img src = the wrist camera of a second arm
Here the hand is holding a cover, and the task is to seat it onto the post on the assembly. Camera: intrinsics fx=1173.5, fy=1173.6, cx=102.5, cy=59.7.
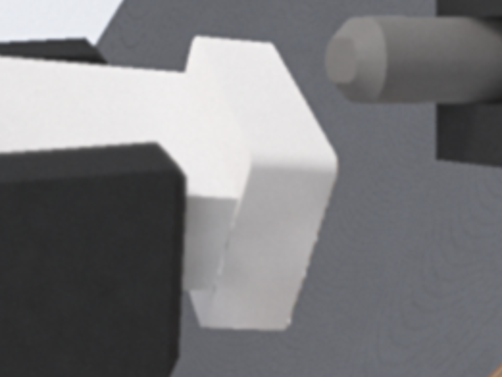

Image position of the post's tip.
[340, 60]
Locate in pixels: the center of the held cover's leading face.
[278, 181]
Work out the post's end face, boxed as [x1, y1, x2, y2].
[325, 37, 357, 82]
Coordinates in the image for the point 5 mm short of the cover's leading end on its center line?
[230, 177]
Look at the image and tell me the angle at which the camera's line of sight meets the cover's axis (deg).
69
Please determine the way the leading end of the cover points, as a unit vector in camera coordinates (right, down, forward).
[0.97, 0.09, 0.21]
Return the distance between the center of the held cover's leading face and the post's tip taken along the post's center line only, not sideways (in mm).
5.5
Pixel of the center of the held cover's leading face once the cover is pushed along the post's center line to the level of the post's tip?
[331, 179]
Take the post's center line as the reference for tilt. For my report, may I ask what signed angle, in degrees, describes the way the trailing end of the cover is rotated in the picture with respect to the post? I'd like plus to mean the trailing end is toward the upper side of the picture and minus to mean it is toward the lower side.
+5°
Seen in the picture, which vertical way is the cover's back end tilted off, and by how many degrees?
Up, 5°
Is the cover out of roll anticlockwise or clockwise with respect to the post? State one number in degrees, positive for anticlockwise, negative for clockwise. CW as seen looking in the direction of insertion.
-29
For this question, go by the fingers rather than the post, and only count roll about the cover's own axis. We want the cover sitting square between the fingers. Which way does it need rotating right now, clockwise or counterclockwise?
It needs rotating counterclockwise, by 11°.
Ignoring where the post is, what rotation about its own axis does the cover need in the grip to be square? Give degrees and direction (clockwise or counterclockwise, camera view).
11° counterclockwise
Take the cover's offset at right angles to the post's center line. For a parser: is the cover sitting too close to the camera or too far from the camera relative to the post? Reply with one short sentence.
It is too far from the camera.
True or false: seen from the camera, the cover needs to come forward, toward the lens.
True
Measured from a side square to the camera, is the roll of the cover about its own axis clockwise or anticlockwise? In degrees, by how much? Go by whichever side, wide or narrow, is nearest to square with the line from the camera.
34° clockwise
